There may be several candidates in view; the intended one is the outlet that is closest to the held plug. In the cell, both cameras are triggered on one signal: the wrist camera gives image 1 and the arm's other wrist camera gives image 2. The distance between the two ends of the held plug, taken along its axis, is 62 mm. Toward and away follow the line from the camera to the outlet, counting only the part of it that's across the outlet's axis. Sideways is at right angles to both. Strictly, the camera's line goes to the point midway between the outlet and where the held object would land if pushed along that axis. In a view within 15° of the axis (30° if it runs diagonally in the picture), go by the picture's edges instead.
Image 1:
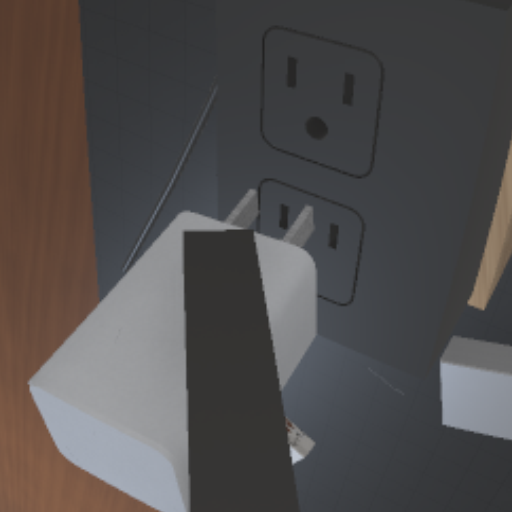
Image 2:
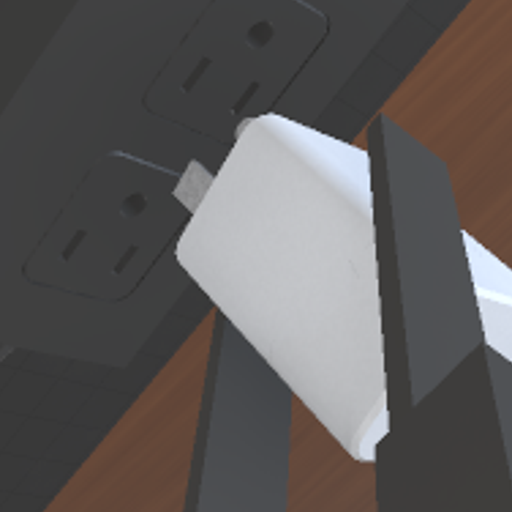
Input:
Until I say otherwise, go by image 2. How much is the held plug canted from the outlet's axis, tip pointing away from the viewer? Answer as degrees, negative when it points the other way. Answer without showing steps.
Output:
5
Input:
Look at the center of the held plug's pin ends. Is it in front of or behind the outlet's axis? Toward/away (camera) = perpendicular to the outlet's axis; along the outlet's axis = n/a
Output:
behind
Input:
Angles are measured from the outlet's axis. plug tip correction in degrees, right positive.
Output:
5
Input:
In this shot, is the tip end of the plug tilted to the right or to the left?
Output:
It's tilted to the left.
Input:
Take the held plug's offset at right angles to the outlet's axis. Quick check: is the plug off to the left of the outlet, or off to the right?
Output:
It's off to the left.
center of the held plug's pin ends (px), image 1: (284, 226)
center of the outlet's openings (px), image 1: (306, 244)
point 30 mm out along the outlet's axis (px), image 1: (234, 324)
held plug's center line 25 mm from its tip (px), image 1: (223, 309)
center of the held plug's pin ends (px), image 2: (228, 159)
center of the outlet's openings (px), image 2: (239, 62)
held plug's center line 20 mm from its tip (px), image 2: (294, 222)
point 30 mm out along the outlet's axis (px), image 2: (337, 168)
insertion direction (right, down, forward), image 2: [-0.52, -0.62, 0.59]
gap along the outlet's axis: 10.8 mm
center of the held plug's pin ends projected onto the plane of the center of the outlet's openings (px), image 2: (197, 122)
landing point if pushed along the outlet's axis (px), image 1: (308, 199)
